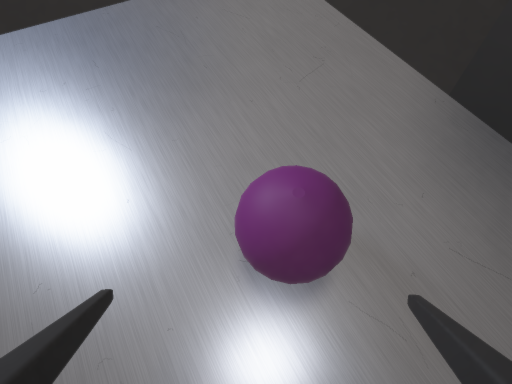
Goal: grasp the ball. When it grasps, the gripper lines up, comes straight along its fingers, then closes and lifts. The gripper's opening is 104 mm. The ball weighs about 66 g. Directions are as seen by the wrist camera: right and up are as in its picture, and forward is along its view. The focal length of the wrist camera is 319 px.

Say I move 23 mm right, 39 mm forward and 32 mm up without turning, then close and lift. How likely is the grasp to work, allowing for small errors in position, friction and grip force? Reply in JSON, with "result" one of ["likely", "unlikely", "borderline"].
{"result": "borderline"}
